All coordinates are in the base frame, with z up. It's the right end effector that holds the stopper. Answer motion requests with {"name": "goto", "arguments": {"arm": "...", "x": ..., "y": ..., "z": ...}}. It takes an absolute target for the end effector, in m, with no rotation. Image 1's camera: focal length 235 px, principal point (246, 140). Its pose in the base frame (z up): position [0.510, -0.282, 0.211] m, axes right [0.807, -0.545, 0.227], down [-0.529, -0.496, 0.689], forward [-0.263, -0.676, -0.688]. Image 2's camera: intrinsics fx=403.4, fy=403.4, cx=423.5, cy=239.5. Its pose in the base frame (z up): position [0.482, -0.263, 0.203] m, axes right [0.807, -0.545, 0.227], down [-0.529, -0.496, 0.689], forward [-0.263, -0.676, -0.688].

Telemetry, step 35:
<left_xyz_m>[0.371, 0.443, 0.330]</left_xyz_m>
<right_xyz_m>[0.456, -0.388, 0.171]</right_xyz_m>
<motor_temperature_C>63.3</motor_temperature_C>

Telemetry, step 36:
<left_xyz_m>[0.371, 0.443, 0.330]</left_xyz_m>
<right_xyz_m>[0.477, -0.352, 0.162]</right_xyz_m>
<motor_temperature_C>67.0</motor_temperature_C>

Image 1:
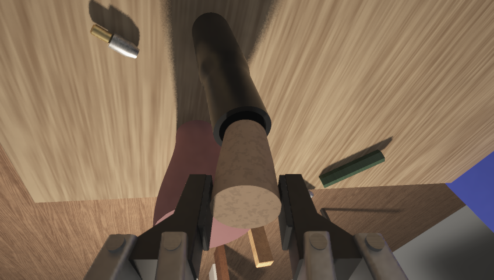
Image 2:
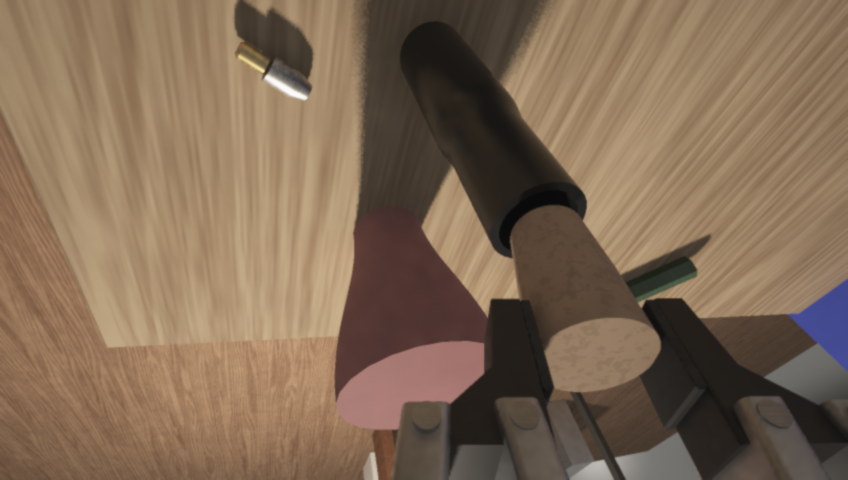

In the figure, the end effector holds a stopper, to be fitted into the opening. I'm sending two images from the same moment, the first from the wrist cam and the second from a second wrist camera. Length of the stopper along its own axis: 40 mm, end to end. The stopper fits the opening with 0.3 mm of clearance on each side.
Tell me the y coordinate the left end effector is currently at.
0.443 m
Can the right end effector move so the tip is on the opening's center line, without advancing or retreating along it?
{"name": "goto", "arguments": {"arm": "right", "x": 0.477, "y": -0.352, "z": 0.162}}
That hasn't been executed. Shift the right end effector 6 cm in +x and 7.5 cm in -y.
{"name": "goto", "arguments": {"arm": "right", "x": 0.537, "y": -0.427, "z": 0.162}}
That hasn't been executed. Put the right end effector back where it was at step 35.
{"name": "goto", "arguments": {"arm": "right", "x": 0.456, "y": -0.388, "z": 0.171}}
